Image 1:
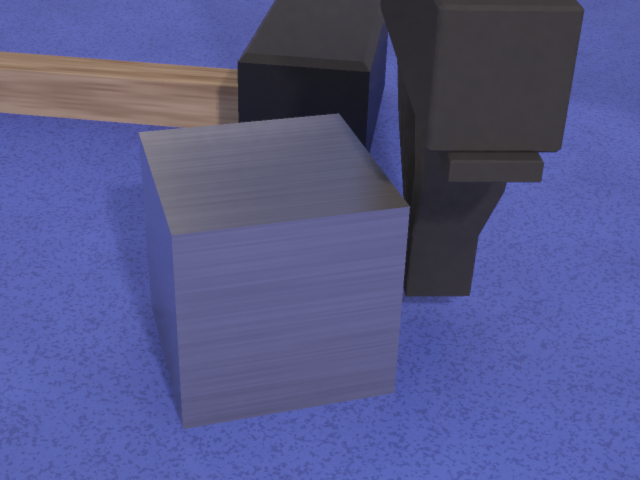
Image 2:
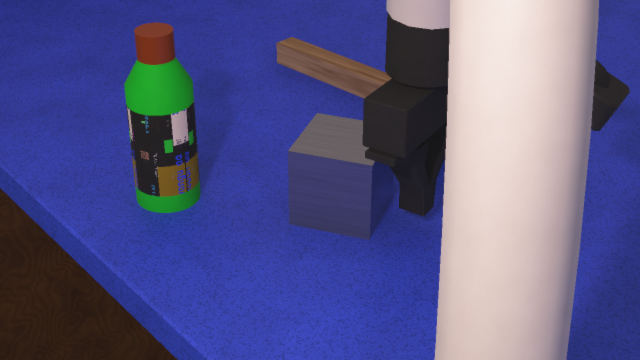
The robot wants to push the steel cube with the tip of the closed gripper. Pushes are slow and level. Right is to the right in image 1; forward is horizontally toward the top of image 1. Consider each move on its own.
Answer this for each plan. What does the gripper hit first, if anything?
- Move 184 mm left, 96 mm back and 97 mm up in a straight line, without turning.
The steel cube
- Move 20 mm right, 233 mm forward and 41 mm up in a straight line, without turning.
Nothing
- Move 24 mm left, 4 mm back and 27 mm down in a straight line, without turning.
The steel cube
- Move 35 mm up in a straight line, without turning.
Nothing
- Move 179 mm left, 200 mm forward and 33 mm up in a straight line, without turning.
The steel cube
